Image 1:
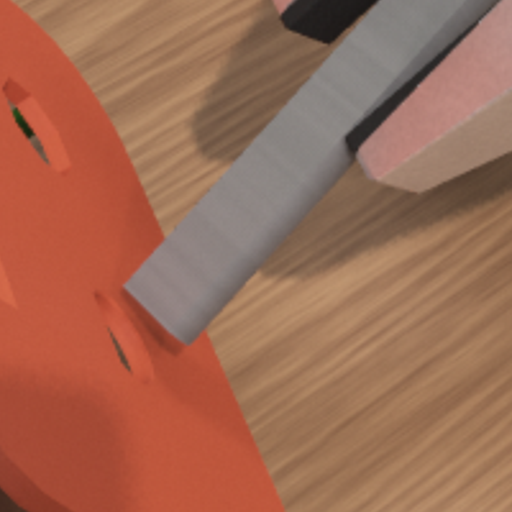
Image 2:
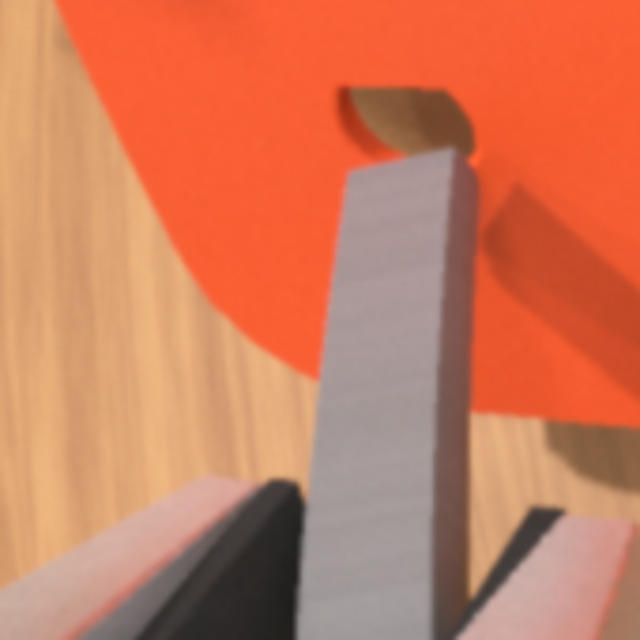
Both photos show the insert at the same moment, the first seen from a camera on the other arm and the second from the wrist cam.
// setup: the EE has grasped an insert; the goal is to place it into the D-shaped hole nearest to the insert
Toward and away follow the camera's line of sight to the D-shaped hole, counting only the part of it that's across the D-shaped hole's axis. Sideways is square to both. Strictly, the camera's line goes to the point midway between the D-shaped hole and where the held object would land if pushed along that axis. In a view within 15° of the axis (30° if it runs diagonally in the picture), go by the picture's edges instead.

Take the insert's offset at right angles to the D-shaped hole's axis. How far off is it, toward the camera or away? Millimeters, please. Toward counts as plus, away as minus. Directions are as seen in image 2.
-1 mm
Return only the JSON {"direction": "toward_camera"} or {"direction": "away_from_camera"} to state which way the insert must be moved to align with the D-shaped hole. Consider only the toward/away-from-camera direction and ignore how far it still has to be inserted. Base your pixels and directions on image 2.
{"direction": "toward_camera"}
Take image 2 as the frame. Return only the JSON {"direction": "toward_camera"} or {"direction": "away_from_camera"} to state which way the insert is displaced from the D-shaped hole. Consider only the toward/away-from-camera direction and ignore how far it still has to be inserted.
{"direction": "away_from_camera"}
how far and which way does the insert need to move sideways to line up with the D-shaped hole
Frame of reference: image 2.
3 mm left
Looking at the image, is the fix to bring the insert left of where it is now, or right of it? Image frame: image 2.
The fix is to bring it left.
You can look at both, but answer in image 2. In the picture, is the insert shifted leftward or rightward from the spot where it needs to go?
It's shifted rightward.
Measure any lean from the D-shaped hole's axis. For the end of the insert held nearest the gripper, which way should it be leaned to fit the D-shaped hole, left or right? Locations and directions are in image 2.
left
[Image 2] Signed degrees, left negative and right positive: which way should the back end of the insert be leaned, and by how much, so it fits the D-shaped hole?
-14°
